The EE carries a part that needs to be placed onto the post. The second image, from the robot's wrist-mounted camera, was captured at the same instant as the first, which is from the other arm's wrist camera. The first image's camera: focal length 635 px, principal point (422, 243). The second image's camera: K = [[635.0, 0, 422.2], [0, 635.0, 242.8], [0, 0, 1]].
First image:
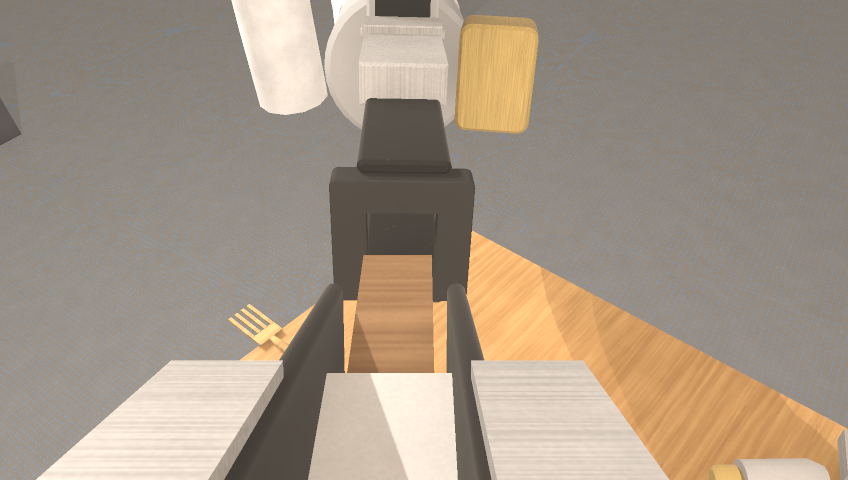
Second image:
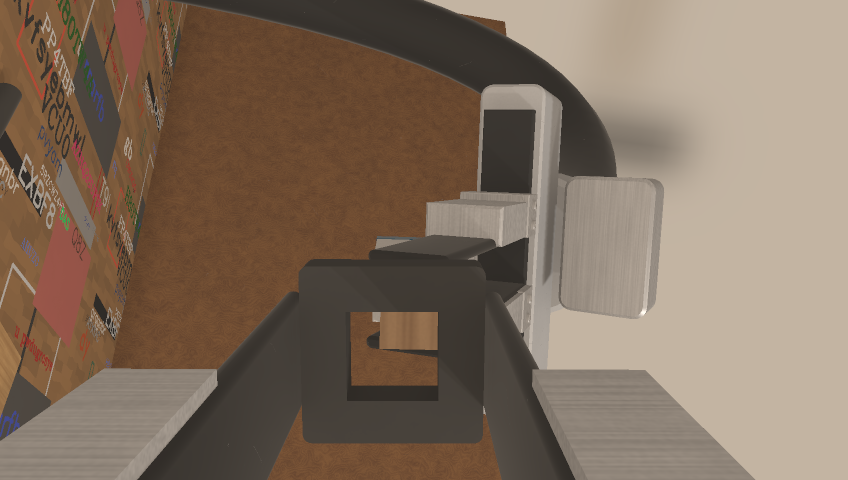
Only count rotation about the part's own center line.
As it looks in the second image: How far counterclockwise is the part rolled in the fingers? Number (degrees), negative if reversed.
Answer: 0.0

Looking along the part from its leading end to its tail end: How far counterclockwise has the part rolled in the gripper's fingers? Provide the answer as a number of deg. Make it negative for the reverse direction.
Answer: 0.0
